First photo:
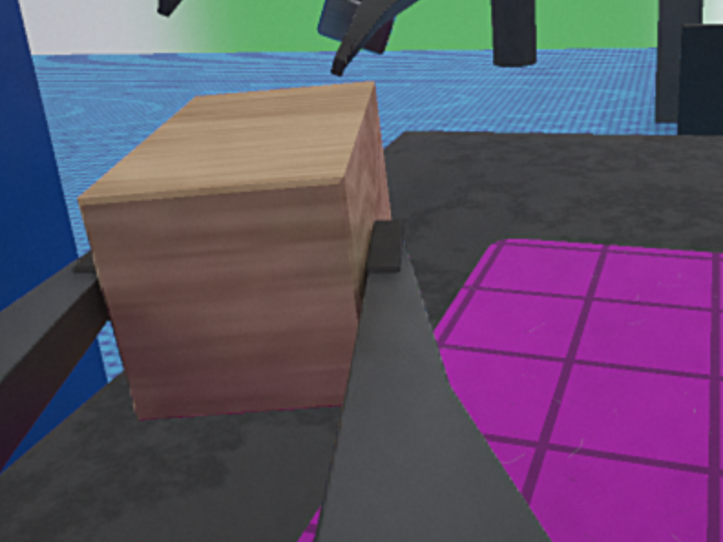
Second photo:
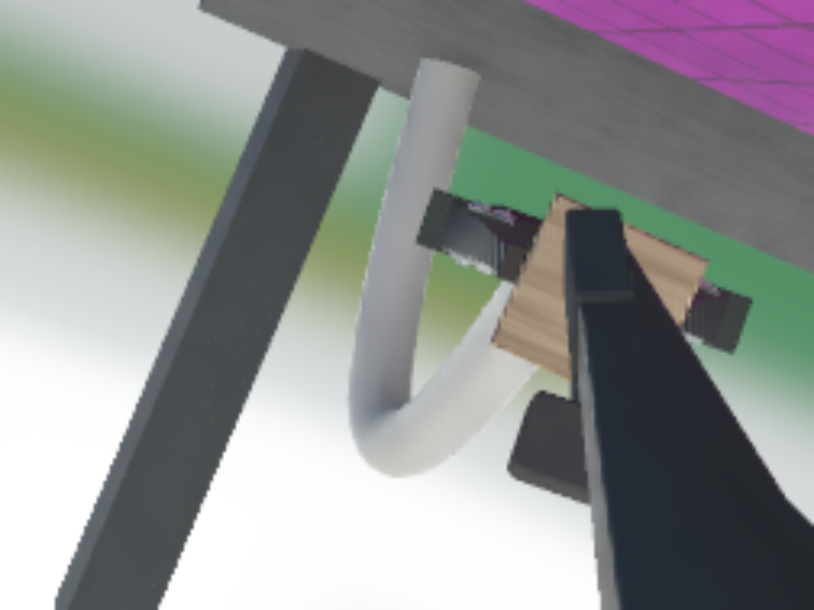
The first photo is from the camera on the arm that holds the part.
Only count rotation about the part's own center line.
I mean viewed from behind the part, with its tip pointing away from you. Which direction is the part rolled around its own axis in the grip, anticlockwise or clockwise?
Anticlockwise
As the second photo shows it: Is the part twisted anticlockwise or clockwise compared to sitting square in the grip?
Clockwise
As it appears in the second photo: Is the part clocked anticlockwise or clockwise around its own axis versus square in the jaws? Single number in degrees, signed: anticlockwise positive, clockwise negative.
-5
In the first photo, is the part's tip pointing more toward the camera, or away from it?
Away
